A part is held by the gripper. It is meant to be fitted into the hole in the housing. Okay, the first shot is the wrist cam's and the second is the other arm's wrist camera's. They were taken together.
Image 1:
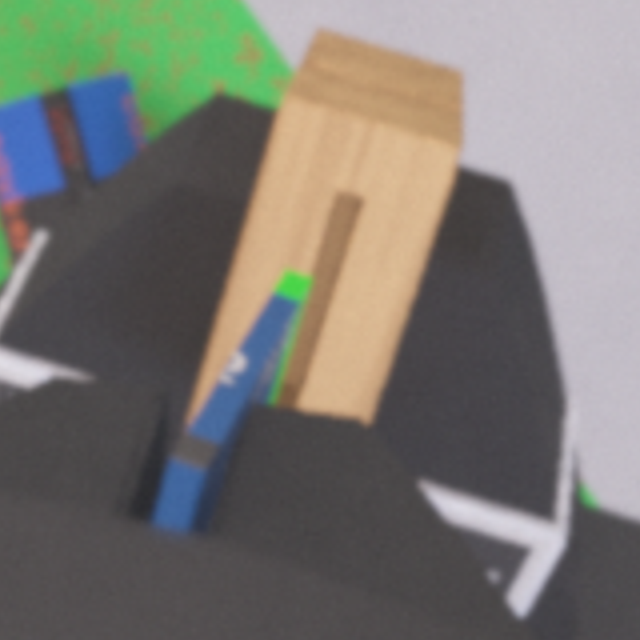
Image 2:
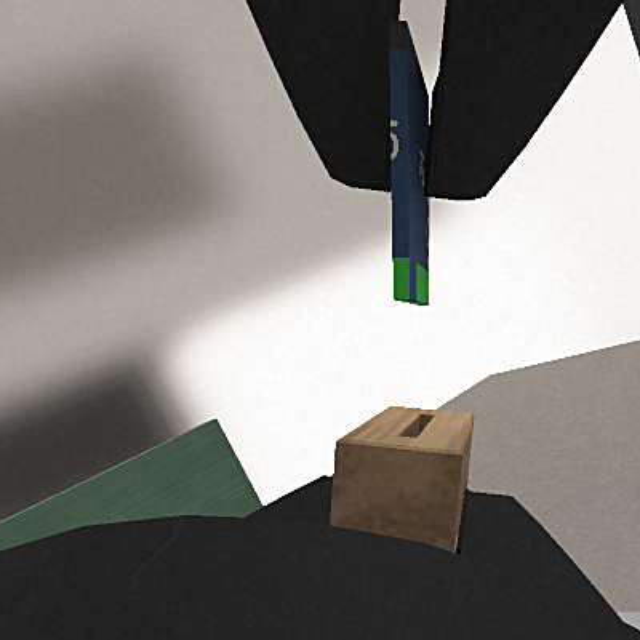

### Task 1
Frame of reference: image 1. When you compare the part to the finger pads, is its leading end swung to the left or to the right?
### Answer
Right
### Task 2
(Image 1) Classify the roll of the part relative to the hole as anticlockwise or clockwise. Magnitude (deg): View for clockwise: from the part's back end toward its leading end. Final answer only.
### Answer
0°
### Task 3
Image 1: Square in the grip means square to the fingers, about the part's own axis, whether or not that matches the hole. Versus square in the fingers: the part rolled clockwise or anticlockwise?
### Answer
Clockwise
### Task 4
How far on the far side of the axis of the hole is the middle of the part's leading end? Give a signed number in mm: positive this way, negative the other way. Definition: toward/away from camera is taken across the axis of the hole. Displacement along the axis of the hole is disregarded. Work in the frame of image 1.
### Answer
+1.2
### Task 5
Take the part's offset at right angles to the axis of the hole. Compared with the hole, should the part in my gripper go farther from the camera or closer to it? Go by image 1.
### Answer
It should go closer to the camera.
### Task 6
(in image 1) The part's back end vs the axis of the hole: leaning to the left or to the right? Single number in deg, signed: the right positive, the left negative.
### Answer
-5
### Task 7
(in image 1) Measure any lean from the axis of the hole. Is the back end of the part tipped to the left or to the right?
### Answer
left
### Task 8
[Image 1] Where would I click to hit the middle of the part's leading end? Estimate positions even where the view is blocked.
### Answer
(258, 409)
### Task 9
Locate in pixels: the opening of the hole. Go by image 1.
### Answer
(310, 320)
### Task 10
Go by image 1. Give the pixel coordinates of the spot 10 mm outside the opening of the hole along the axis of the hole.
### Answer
(298, 365)
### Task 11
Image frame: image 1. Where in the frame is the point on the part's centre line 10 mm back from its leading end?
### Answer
(227, 467)
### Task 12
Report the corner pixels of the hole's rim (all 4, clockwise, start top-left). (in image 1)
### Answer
(336, 190), (363, 198), (285, 443), (259, 435)
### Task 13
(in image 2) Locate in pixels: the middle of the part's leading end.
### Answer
(413, 303)
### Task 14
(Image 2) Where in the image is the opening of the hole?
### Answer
(418, 423)
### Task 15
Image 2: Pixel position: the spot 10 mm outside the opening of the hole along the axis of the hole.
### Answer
(424, 357)
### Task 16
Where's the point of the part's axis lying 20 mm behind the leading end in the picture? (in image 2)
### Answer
(412, 156)
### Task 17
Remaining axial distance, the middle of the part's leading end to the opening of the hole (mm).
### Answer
17.7 mm
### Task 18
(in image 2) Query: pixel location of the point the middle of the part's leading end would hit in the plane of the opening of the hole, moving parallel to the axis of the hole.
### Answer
(403, 423)
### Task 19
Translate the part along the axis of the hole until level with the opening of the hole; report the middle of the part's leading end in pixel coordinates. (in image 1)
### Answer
(284, 325)
